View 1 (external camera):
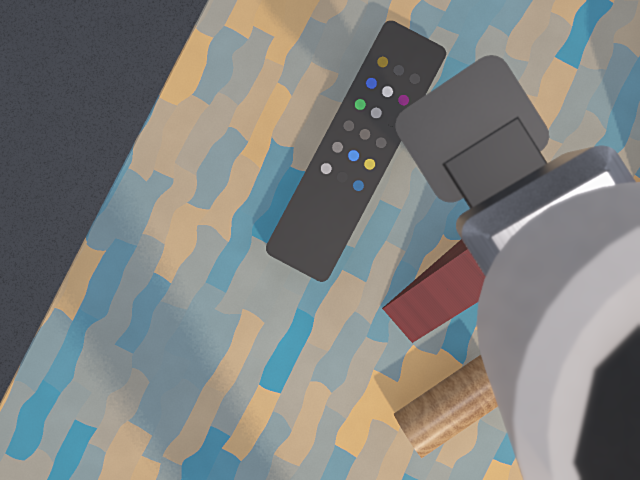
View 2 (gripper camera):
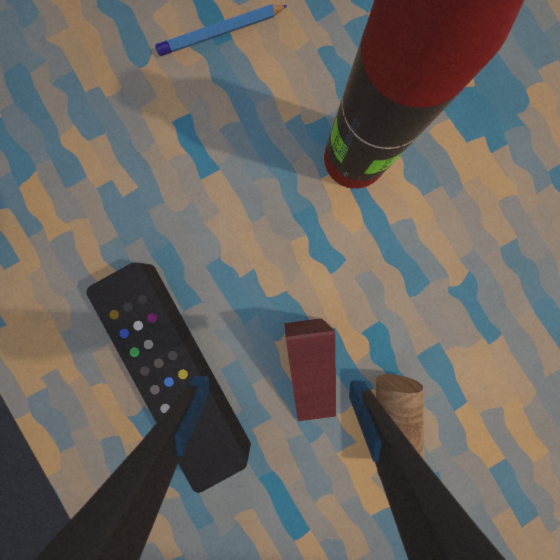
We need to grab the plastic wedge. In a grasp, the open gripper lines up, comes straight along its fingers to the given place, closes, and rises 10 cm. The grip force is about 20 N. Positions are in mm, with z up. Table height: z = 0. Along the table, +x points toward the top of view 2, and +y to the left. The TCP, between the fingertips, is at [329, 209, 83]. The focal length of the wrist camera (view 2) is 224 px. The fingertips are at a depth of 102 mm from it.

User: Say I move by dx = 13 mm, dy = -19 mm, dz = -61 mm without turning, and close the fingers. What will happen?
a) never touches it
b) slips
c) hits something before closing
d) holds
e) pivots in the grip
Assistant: d
